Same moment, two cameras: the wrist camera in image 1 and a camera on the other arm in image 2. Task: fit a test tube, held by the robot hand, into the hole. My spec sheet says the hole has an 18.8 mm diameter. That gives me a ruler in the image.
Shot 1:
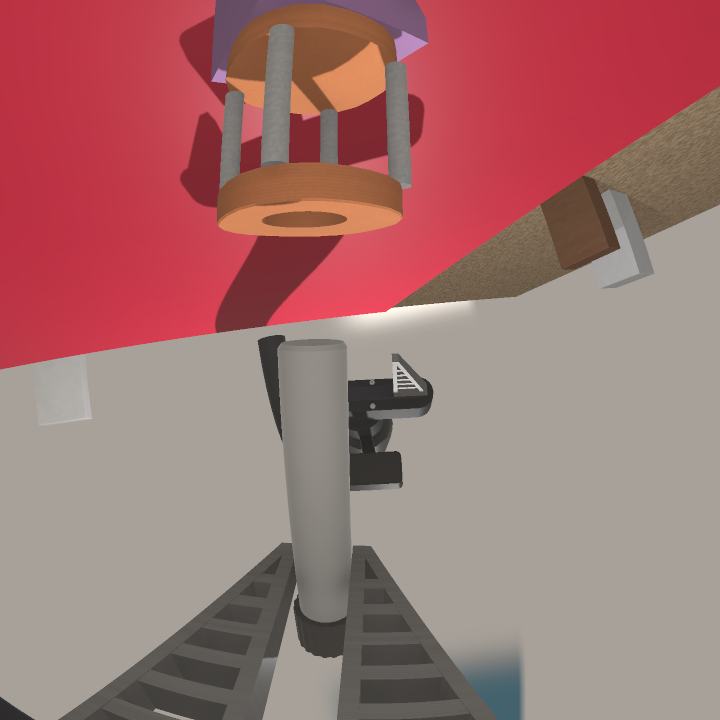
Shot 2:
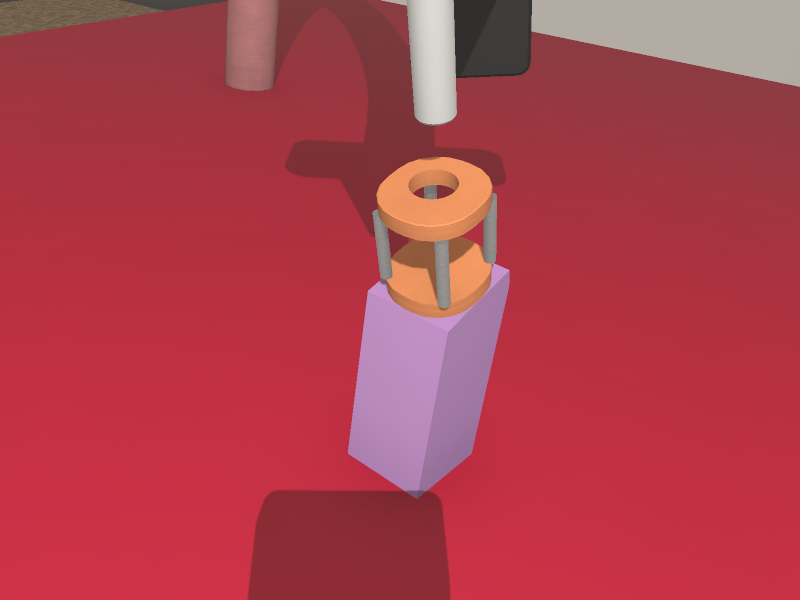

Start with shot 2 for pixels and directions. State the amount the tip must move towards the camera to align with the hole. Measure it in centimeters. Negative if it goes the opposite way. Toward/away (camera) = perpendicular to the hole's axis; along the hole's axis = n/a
0.34
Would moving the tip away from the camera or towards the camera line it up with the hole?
towards
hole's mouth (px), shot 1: (304, 220)
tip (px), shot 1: (312, 342)
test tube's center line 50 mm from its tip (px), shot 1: (321, 543)
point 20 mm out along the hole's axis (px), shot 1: (305, 310)
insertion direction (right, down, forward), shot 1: [-0.01, -0.99, -0.17]
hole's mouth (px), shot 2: (433, 184)
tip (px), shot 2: (435, 115)
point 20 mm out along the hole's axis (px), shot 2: (431, 137)
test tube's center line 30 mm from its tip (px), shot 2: (431, 33)
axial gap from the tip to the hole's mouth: 2.65 cm
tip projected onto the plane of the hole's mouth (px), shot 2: (438, 178)
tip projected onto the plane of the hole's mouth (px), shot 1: (310, 216)
